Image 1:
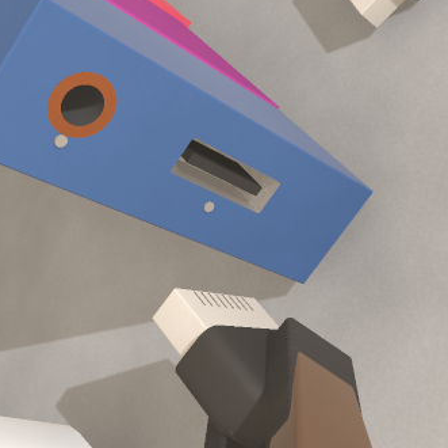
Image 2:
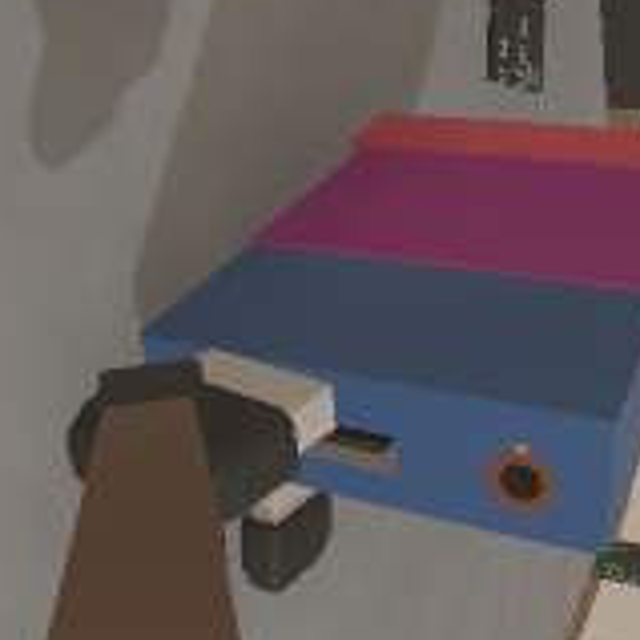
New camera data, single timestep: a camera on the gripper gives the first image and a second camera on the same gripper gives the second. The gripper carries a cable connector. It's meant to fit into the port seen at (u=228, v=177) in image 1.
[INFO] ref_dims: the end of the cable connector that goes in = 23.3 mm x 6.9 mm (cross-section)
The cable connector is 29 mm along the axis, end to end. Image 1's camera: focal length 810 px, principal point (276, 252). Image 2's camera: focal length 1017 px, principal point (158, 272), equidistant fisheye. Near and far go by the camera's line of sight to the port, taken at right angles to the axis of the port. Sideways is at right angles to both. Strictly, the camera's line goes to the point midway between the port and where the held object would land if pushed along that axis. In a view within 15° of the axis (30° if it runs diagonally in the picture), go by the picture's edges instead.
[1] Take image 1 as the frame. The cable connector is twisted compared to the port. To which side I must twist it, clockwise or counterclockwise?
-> Clockwise
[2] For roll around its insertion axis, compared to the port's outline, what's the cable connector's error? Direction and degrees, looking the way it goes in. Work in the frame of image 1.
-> Counterclockwise 2°
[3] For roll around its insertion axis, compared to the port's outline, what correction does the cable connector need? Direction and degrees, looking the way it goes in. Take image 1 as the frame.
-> Clockwise 2°
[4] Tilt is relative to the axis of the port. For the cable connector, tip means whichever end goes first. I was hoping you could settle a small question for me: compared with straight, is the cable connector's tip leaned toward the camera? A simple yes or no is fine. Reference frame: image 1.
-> Yes
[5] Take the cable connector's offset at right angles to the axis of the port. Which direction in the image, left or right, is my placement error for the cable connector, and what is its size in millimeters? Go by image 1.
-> Left, 18.0 mm
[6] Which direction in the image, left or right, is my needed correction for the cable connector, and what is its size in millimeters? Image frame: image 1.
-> Right, 18.0 mm
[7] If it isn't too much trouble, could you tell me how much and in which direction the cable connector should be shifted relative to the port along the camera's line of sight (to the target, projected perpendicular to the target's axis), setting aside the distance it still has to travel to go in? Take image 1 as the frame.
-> 6.9 mm toward the camera
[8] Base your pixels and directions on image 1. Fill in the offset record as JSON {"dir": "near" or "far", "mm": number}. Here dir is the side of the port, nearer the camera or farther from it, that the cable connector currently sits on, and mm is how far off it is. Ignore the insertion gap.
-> {"dir": "far", "mm": 6.9}
